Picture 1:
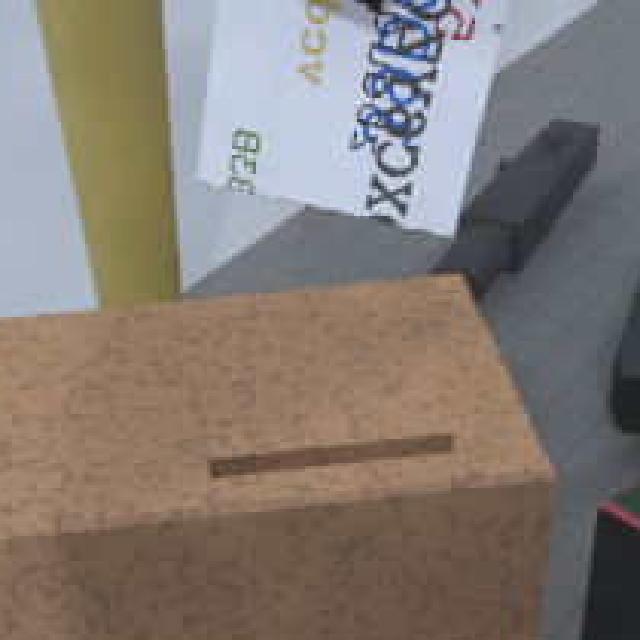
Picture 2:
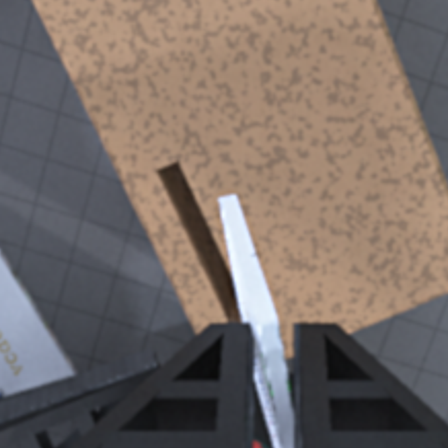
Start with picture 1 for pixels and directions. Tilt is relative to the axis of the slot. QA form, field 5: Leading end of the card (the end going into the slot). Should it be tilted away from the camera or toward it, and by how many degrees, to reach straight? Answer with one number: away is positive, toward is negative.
6°

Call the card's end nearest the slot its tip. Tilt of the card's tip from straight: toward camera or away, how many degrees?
Toward, 6°

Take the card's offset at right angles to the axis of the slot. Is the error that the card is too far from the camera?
Yes

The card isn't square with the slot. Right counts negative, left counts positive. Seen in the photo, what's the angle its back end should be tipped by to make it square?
12°

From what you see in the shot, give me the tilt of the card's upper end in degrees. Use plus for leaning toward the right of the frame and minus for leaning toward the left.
12°

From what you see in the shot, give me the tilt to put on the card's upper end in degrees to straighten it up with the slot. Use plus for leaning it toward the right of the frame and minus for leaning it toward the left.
-12°
